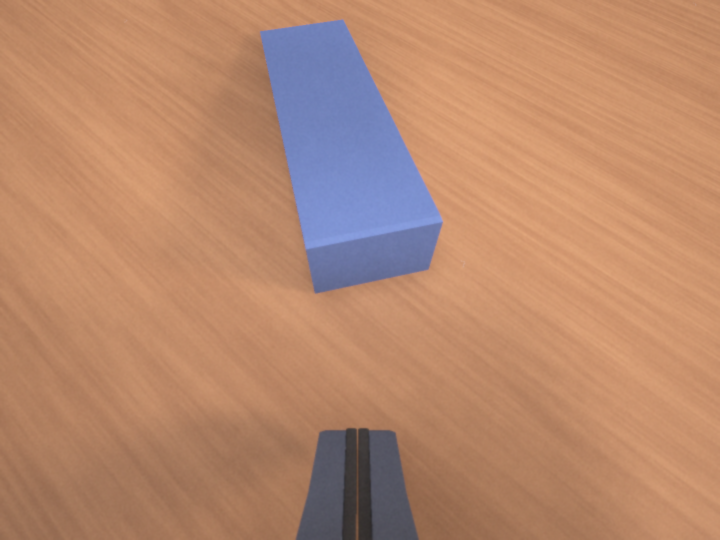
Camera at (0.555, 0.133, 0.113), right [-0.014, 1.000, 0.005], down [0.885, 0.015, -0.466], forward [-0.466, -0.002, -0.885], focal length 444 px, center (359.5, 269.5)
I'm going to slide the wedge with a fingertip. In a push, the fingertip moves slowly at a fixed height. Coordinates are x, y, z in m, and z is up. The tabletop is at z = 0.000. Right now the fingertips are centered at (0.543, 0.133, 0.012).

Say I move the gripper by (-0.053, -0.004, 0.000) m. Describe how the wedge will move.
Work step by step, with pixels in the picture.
The push goes from (357, 443) to (345, 233).
In the picture, it goes mostly up.
The center of mass is at (340, 150). Projected to the push's height, it's at (339, 143).
The push's line passes through the center of mass.
Pushing up, through the center of mass, slides it with almost no turn.
Answer: It slides along with almost no turn.
